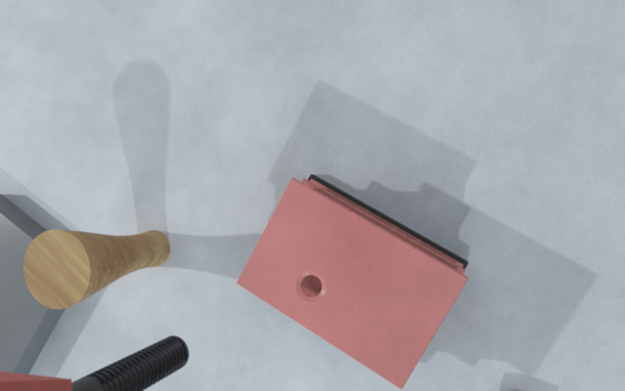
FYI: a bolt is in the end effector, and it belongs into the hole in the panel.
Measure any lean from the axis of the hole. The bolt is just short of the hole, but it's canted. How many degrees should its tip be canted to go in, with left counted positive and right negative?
+6°
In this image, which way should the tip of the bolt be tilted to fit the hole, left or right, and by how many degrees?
Left, 6 degrees
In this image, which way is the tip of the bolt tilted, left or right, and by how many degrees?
Right, 6 degrees
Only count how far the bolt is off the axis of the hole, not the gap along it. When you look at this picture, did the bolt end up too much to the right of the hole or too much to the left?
left
